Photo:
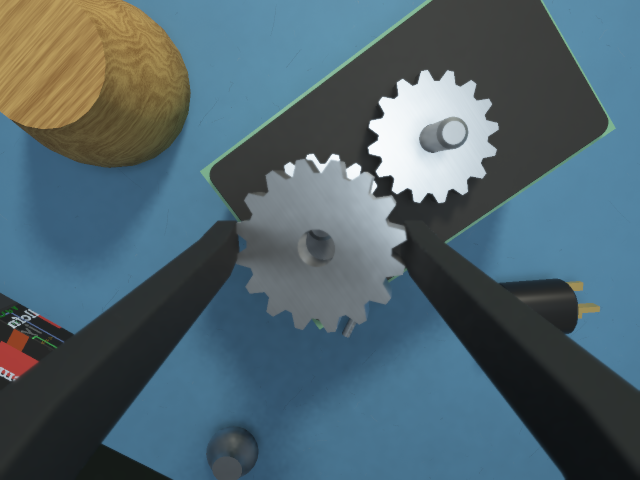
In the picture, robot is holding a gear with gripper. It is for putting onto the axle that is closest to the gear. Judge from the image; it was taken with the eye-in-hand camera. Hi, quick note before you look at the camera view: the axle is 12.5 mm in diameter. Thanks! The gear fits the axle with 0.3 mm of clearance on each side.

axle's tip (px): (322, 226)
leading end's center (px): (323, 242)
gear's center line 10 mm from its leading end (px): (317, 247)
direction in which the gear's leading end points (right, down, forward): [0.20, -0.16, 0.97]
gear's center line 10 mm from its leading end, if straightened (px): (323, 247)
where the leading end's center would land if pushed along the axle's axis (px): (322, 235)

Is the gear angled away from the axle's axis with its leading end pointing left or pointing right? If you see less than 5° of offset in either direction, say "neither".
right

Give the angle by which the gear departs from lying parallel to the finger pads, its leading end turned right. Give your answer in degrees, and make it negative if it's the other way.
12

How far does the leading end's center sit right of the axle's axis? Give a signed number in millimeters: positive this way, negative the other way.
0.3

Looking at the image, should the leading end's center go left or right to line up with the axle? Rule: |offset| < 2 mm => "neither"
neither

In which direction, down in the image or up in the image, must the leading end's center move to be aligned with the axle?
up
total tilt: 12°
